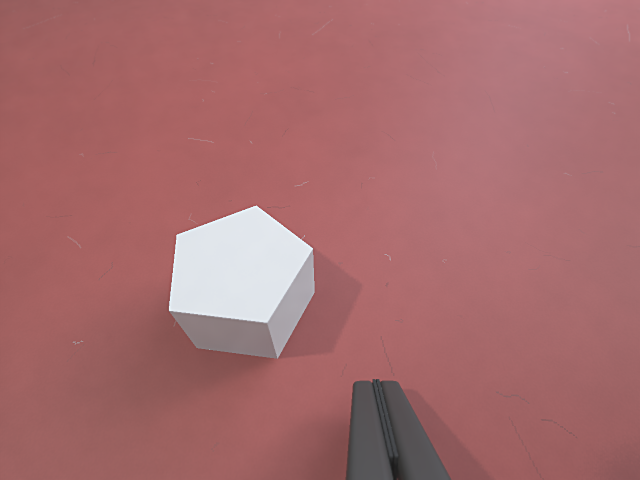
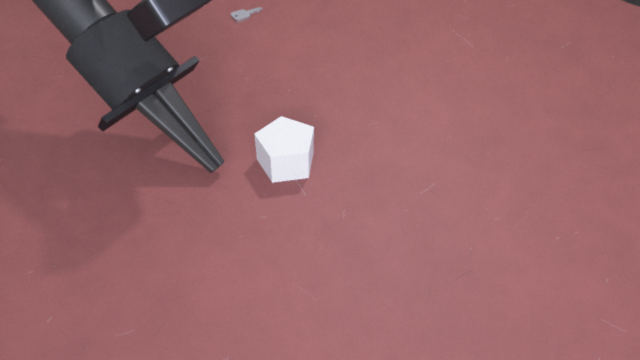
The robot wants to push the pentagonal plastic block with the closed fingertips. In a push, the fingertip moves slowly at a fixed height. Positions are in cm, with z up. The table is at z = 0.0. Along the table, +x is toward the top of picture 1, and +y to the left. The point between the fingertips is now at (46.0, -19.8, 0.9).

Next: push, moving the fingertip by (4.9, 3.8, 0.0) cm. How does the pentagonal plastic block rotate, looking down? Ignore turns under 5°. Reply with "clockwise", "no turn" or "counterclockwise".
counterclockwise
